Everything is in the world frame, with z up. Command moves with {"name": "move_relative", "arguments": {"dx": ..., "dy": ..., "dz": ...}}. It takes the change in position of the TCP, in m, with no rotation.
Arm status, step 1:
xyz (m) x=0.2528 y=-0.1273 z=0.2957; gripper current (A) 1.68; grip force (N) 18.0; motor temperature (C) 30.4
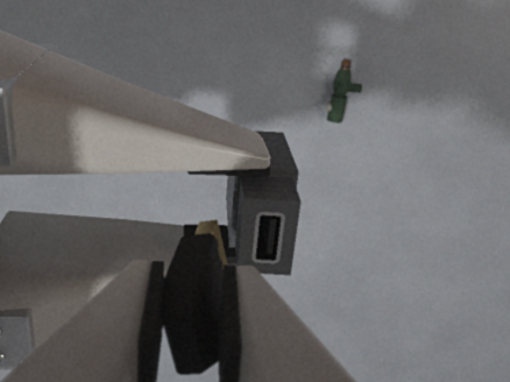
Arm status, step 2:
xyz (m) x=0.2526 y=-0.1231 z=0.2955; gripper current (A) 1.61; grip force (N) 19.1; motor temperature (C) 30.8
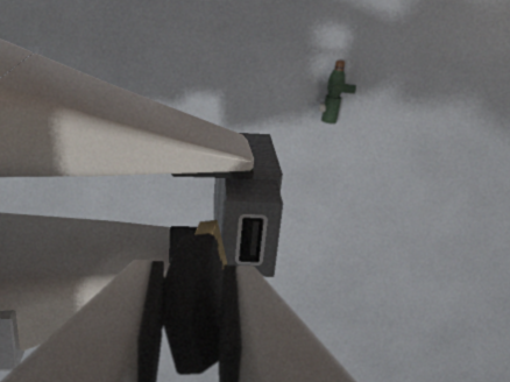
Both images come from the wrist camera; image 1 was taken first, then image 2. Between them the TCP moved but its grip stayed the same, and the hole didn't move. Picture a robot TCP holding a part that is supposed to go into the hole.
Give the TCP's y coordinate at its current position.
-0.1231 m
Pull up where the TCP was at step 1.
x=0.2528 y=-0.1273 z=0.2957
